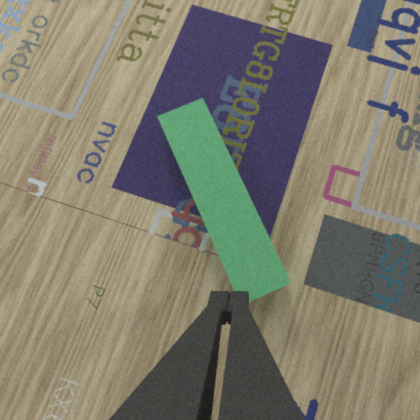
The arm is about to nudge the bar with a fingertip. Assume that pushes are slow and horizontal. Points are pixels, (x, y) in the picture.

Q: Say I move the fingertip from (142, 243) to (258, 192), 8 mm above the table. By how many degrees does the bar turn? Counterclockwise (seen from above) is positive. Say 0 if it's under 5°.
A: 40
